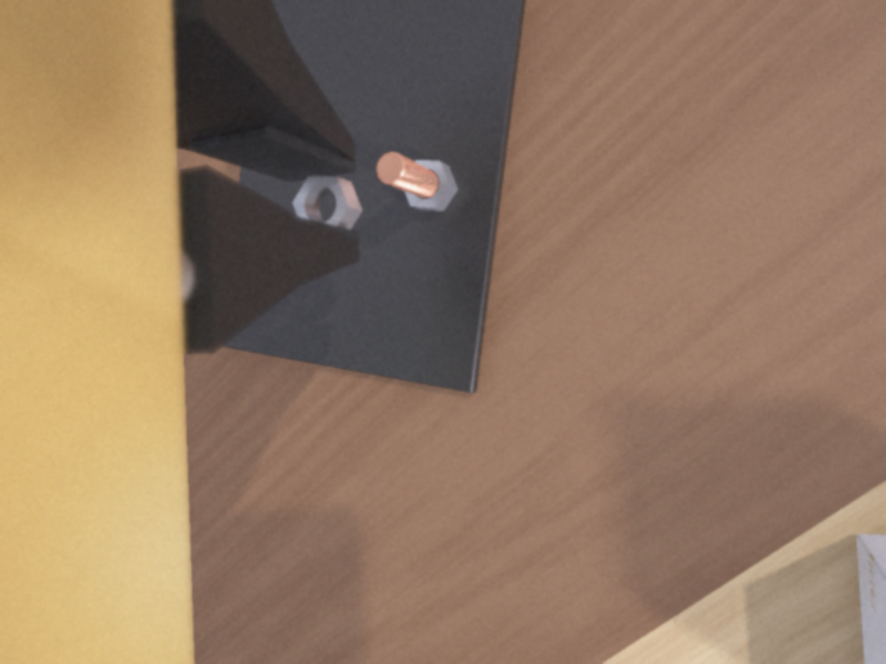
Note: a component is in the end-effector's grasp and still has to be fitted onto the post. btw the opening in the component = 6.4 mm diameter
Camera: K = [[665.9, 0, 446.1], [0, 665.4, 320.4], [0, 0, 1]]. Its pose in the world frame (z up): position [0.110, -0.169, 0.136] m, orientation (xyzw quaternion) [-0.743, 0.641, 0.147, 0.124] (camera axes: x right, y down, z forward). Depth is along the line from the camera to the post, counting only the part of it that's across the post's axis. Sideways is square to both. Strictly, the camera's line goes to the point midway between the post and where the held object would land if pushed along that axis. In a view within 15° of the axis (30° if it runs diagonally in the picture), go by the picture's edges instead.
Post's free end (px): [390, 167]
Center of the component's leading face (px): [335, 209]
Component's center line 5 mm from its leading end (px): [320, 204]
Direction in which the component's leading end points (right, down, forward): [0.35, -0.01, 0.94]
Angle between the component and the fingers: 2.0 degrees
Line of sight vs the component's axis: 31.4 degrees
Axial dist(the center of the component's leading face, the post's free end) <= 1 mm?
No
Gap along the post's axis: 9 mm
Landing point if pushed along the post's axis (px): [360, 216]
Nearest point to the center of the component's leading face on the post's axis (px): [366, 157]
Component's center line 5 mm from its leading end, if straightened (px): [319, 204]
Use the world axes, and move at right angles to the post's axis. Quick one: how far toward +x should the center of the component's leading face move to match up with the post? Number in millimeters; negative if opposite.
9
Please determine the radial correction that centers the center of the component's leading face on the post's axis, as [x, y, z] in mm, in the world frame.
[9.5, -5.0, 0.0]
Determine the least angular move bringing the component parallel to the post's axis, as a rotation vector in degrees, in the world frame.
[-1, 0, 0]
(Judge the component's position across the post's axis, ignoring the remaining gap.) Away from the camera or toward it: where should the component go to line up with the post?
Toward it
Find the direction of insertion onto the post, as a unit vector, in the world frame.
[0.00, 0.00, -1.00]
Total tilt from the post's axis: 1.4 degrees
